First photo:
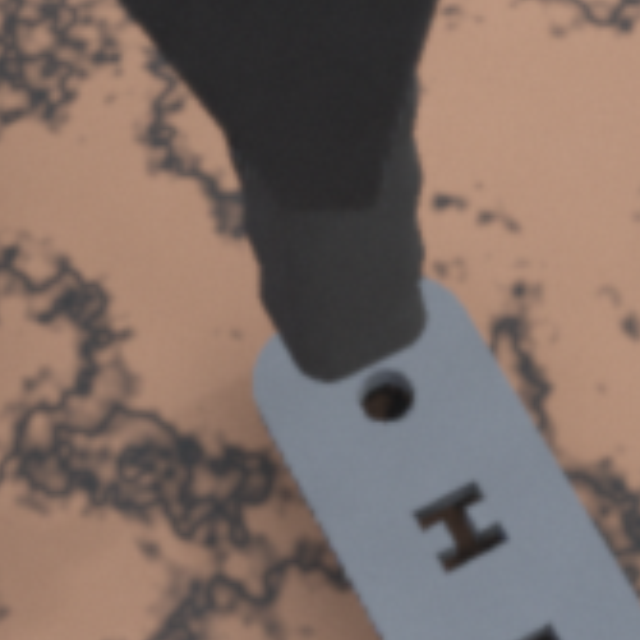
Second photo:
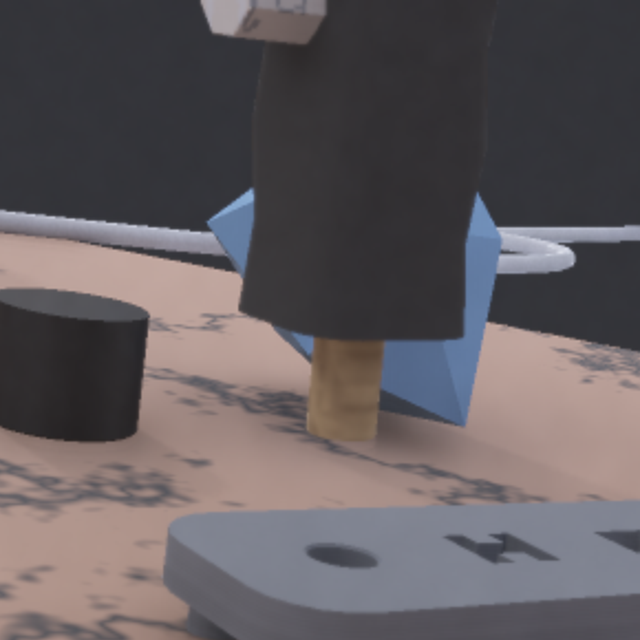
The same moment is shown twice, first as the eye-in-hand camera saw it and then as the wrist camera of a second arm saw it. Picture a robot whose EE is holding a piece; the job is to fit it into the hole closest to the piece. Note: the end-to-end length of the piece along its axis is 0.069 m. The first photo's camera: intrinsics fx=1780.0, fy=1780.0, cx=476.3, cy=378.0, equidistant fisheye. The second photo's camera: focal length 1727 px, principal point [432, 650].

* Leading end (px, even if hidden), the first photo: [346, 340]
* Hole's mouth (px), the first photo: [386, 395]
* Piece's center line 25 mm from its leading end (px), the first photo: [331, 220]
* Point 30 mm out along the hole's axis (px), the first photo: [374, 280]
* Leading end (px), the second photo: [340, 433]
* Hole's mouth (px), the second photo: [343, 555]
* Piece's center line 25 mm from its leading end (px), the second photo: [373, 90]
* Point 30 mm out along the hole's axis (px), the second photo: [400, 173]
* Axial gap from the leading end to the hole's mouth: 10.7 mm
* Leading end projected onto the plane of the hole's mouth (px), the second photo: [321, 566]
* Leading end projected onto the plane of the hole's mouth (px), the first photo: [351, 377]
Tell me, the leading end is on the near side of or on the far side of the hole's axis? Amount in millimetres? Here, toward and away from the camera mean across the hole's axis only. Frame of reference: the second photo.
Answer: Near side, 3.9 mm
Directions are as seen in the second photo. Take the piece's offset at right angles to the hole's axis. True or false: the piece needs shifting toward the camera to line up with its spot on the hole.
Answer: False
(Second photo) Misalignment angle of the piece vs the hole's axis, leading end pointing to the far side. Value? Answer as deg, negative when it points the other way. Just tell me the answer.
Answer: +0.4
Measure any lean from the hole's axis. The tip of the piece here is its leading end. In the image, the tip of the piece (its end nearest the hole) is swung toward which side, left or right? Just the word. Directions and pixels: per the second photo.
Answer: right
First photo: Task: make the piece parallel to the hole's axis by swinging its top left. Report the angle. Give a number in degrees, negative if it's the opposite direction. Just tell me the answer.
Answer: +0.3
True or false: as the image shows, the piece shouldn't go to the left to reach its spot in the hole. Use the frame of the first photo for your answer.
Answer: True
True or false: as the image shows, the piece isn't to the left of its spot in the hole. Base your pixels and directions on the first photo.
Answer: False
